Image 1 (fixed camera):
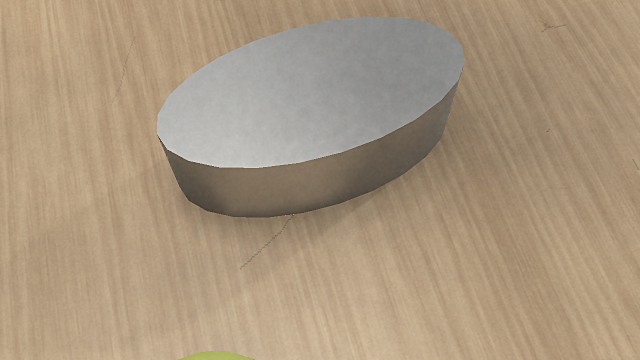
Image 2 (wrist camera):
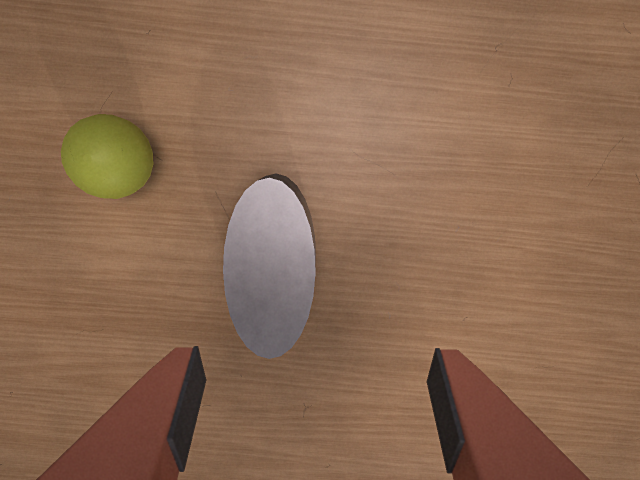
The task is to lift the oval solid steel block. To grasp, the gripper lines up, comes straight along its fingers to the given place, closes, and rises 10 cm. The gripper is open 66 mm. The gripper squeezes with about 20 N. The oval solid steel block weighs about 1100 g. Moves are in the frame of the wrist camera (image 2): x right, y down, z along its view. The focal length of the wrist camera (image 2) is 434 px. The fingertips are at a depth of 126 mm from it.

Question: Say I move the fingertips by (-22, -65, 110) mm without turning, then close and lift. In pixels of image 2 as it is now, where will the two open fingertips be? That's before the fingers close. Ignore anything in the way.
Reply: (217, 185) and (338, 187)

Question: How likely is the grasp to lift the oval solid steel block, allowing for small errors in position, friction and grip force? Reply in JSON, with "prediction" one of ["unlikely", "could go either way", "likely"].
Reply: {"prediction": "unlikely"}
